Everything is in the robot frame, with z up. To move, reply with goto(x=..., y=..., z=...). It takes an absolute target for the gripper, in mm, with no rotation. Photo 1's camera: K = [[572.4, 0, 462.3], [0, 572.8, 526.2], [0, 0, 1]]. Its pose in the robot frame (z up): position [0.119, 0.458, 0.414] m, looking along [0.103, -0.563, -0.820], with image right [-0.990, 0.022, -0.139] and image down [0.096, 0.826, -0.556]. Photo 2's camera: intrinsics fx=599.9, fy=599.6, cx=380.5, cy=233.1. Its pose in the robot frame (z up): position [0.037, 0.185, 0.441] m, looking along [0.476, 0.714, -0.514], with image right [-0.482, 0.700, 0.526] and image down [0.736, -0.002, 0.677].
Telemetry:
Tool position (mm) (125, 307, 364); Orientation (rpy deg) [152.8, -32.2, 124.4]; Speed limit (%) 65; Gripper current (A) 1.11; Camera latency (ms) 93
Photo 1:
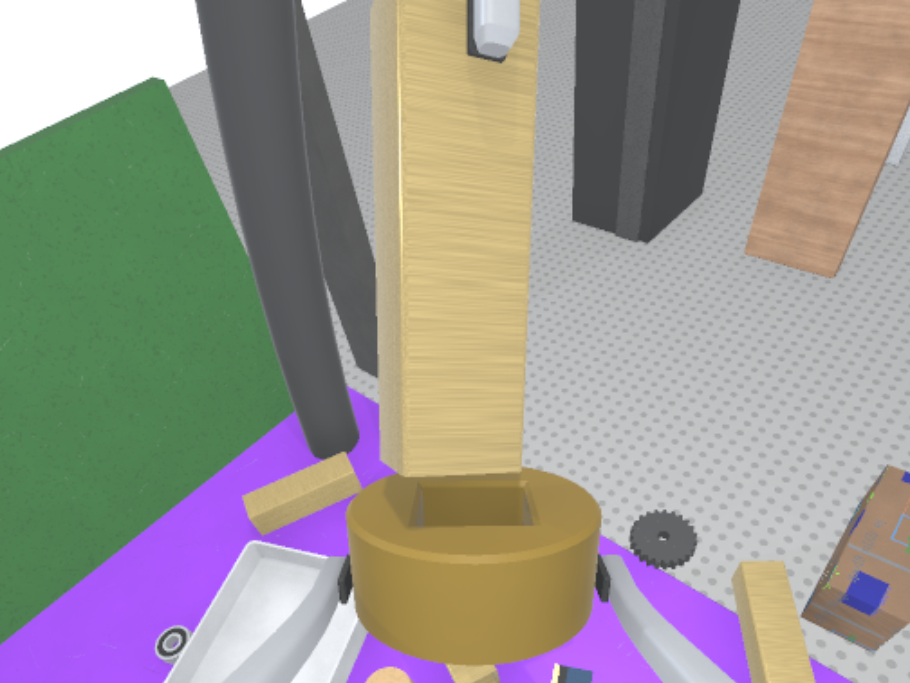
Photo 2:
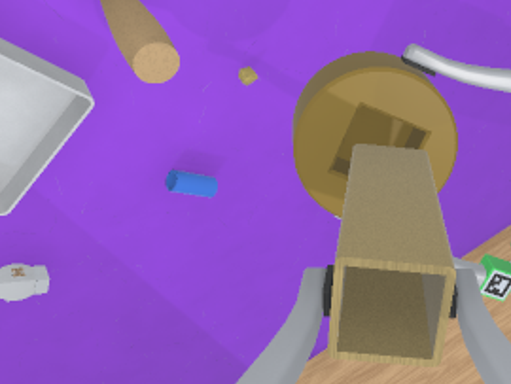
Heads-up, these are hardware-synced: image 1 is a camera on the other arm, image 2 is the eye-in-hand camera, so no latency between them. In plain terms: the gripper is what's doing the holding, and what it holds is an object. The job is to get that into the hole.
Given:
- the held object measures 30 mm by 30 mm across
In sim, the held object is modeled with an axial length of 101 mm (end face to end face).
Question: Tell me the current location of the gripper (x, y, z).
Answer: (125, 307, 364)
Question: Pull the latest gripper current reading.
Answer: 1.11 A
